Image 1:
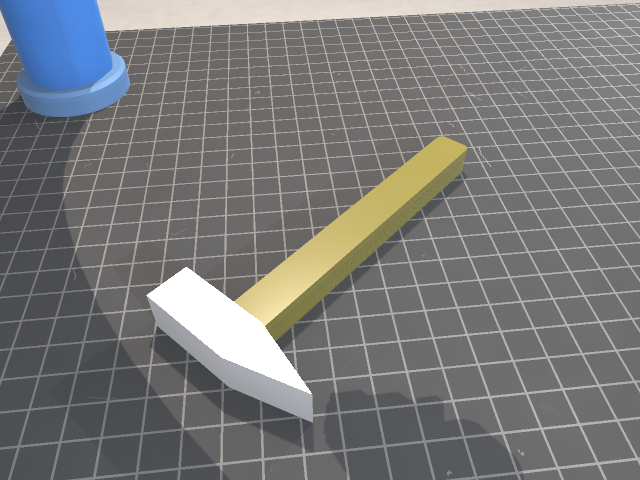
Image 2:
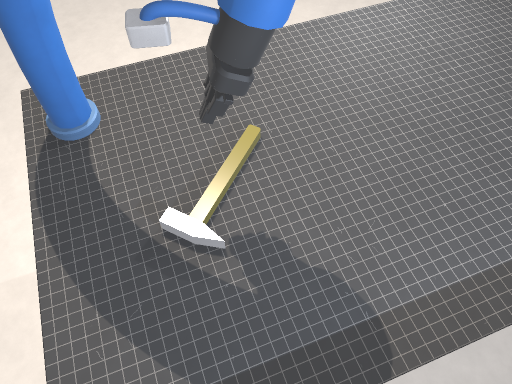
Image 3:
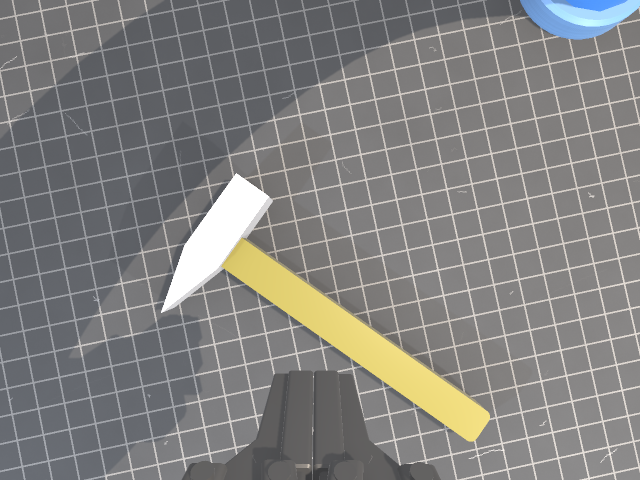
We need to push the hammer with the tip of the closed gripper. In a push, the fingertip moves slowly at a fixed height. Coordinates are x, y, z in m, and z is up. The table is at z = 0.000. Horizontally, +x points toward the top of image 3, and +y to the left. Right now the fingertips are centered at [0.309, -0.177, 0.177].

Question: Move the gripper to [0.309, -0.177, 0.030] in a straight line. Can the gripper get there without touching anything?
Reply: Yes.
